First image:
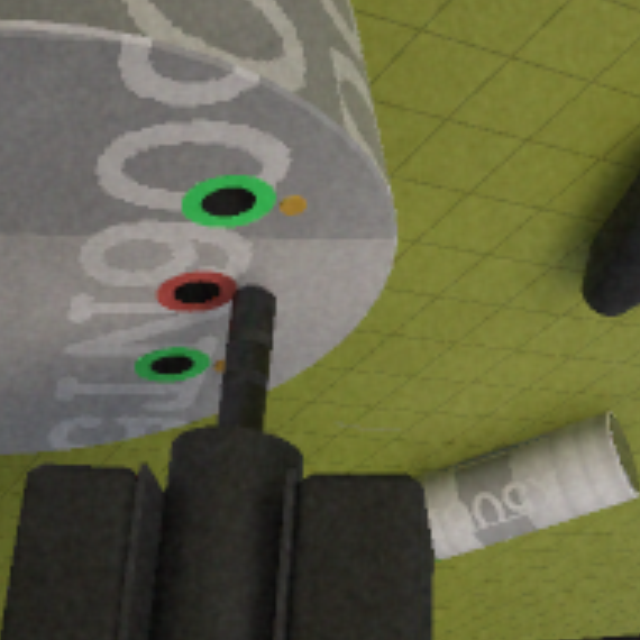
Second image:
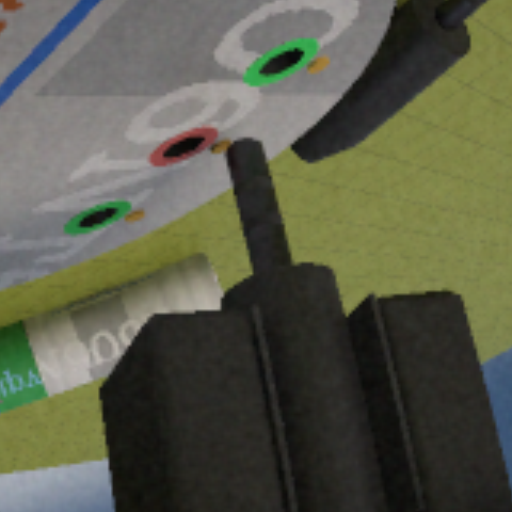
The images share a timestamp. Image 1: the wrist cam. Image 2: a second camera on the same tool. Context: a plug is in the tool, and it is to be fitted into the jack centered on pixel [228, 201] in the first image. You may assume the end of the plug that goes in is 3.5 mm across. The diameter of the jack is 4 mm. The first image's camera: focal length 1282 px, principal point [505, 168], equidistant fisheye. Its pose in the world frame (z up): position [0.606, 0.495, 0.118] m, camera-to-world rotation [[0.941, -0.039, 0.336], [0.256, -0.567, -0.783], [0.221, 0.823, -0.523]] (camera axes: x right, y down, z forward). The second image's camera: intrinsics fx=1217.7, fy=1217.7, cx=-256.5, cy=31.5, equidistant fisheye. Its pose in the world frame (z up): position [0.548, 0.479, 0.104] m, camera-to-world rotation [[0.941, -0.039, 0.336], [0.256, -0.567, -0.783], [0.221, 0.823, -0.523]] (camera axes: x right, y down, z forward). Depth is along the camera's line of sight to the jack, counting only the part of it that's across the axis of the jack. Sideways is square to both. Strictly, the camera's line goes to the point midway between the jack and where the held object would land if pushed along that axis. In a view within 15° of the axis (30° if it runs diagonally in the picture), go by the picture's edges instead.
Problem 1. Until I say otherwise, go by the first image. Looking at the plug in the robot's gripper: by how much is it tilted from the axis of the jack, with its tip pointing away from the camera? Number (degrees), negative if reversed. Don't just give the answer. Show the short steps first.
If it were straight, the plug would be seen about 62° from end-on
It's seen about 59° from end-on
Its tail end leans 62 - 59 = 3° toward the camera, so its tip points away from the camera
So: +3

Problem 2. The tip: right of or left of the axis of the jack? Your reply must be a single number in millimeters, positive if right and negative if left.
+1.1

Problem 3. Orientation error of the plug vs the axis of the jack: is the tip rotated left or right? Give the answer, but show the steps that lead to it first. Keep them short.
Tip at [255, 292]
20 mm back along its center line: [229, 531]
If it were straight, that would be at [293, 534]
The difference has a component of 62.4 px left
At about 13.92 px/mm, that's 62.4 / 13.92 = 4.5 mm
Its tail end leans asin(4.5 / 20) = 13° that way, so its tip points right
So: right

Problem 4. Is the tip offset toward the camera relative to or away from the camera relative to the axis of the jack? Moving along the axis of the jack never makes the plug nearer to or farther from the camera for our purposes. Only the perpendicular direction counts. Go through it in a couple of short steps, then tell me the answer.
The first image: tip at [255, 292], jack at [228, 201]
The second image: tip at [242, 145], jack at [281, 62]
Let g be the gap along the axis, d the offset away from the first image's camera, and s the offset to the right in the first image
s ≈ 1.1 mm
In the first image it looks 7.4 mm out along the axis: 0.84 g + 0.54 d = 7.4
In the second image it looks -6.2 mm across the axis (right is positive): -0.64 d + 0.77 s = -6.2
Solving: g = 1.7 mm, d = 11.0 mm
So: away
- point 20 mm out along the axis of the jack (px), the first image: [265, 461]
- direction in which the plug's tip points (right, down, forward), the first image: [0.00, -0.79, 0.61]
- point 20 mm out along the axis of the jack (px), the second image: [383, 287]
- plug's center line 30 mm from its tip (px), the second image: [316, 477]
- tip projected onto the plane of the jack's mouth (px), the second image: [234, 127]
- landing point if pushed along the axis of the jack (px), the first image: [252, 273]
